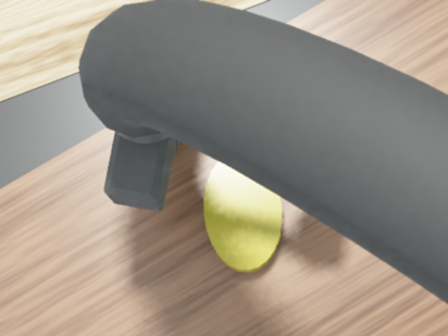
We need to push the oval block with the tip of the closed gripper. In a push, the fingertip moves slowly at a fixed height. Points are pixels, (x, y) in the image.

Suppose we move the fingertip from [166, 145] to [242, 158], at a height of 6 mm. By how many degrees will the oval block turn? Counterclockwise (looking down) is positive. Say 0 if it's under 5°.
-24
